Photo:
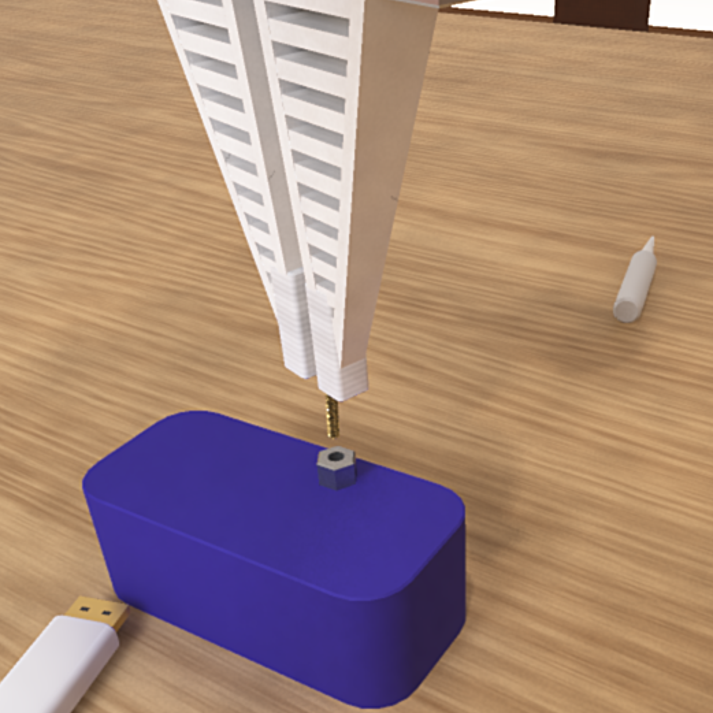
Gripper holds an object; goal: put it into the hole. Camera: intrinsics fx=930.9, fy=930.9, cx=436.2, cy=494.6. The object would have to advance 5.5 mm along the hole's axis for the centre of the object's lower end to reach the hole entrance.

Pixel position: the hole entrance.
[336, 456]
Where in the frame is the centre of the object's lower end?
[333, 436]
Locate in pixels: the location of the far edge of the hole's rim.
[335, 451]
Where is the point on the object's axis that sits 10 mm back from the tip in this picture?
[331, 398]
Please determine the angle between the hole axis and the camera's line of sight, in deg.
56
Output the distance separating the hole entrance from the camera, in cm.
22.6 cm
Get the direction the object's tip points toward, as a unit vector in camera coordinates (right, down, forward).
[-0.01, 0.85, 0.53]
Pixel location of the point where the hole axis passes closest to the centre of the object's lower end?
[334, 437]
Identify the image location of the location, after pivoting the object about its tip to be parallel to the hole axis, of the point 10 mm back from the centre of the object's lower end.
[329, 400]
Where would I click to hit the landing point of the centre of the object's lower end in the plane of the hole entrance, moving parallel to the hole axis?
[335, 455]
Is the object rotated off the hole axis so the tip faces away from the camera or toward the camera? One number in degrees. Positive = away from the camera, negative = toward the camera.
-4
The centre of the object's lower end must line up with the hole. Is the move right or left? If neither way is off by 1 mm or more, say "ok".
ok
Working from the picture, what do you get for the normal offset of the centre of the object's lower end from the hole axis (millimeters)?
0.7
